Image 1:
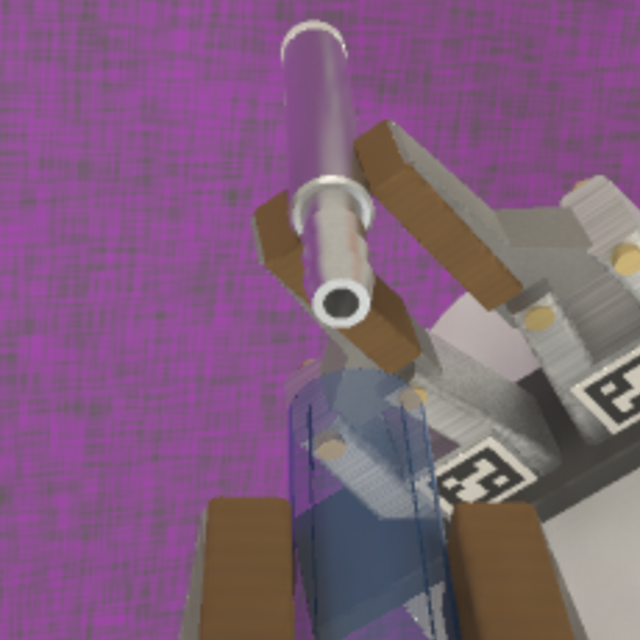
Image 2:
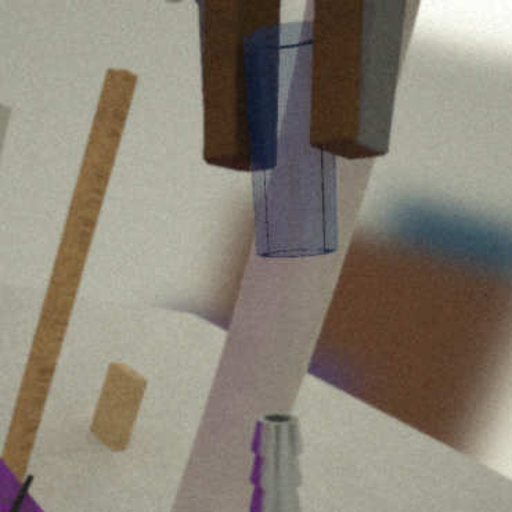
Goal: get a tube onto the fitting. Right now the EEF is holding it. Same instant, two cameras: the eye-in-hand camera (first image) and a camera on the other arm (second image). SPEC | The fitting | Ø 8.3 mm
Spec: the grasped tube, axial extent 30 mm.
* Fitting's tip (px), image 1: (341, 303)
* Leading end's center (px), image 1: (356, 416)
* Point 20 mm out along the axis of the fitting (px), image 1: (354, 422)
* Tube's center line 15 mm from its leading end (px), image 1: (369, 564)
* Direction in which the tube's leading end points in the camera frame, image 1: [0.02, -0.48, 0.88]
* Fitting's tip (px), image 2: (277, 418)
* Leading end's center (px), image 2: (296, 253)
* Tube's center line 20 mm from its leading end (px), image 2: (290, 114)
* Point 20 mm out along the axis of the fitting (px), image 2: (281, 286)
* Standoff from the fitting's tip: 25.0 mm
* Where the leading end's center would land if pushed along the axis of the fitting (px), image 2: (292, 411)
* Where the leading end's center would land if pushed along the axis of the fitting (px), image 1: (338, 266)

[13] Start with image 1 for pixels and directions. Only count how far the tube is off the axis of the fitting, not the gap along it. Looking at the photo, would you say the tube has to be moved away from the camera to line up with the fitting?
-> Yes

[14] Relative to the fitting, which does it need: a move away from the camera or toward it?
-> away

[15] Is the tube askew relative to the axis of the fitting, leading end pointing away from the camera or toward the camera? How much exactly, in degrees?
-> Toward, 7.6 degrees

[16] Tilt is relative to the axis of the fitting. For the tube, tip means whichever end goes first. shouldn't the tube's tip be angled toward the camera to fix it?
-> no

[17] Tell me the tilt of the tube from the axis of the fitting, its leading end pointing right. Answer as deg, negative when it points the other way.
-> 1.1

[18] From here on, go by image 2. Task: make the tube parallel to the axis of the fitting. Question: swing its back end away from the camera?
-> Yes

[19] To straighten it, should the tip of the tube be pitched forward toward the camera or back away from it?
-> The tip should be pitched forward toward the camera.
